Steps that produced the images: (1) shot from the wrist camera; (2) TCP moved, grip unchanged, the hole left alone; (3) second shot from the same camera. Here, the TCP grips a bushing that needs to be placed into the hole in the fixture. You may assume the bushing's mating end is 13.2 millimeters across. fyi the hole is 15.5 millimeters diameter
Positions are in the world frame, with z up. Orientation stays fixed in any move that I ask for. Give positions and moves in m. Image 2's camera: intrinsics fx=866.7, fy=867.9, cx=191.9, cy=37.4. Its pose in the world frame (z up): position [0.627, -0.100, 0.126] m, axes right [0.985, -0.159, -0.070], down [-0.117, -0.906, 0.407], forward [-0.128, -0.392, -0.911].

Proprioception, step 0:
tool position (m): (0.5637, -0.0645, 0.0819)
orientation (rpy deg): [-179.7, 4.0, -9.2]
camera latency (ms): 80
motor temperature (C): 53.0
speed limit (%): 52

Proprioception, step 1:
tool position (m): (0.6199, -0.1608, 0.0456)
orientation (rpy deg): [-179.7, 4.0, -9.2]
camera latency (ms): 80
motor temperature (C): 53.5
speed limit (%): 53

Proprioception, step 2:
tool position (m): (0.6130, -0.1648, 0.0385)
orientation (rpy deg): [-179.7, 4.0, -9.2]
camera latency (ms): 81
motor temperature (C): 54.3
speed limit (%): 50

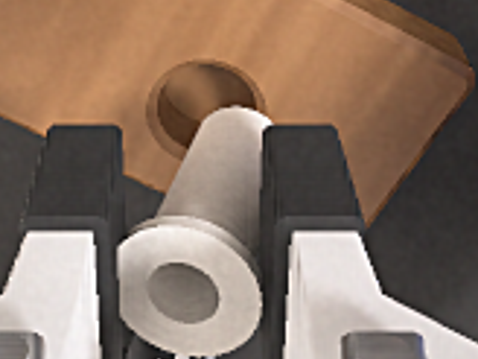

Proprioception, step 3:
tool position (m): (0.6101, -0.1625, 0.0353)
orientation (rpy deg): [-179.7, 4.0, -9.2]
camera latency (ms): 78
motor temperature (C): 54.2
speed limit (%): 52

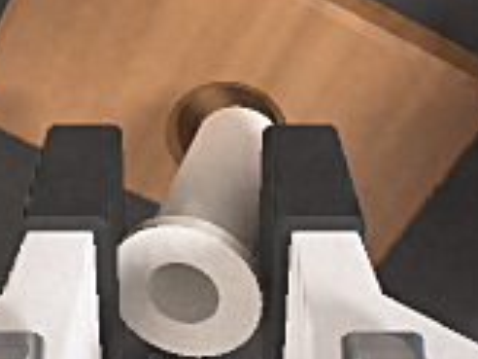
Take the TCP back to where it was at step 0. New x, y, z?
(0.5637, -0.0645, 0.0819)
